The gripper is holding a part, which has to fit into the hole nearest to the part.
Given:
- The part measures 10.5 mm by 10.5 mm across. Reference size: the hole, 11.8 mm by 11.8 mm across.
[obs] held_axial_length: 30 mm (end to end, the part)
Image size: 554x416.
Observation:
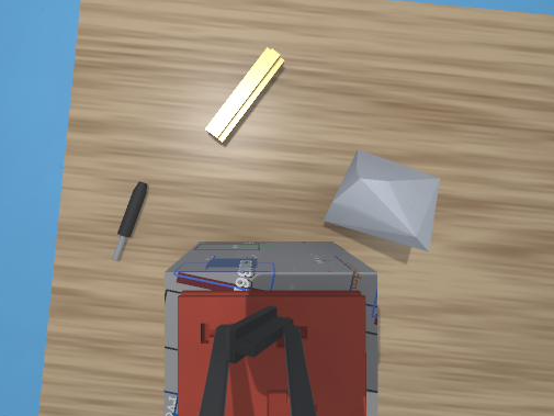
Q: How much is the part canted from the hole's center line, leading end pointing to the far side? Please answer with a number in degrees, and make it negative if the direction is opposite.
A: +9
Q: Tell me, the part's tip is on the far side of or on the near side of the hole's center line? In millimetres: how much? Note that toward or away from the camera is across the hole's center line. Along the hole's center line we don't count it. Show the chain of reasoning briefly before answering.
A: Leading end at (281, 321), hole at (291, 333)
Gap along the axis ≈ 5.8 mm
Pushed straight in, it lands at (280, 315)
Its miss has a component of 19.5 px to the near side
Scale that way ≈ 2.5 px/mm
Offset = 19.5 / 2.5 = 7.8 mm
So: near side, 7.8 mm
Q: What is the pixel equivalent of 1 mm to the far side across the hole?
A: 2.5
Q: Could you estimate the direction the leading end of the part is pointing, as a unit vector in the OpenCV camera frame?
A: [0.49, 0.05, 0.87]
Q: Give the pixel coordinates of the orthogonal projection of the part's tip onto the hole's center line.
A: (293, 339)
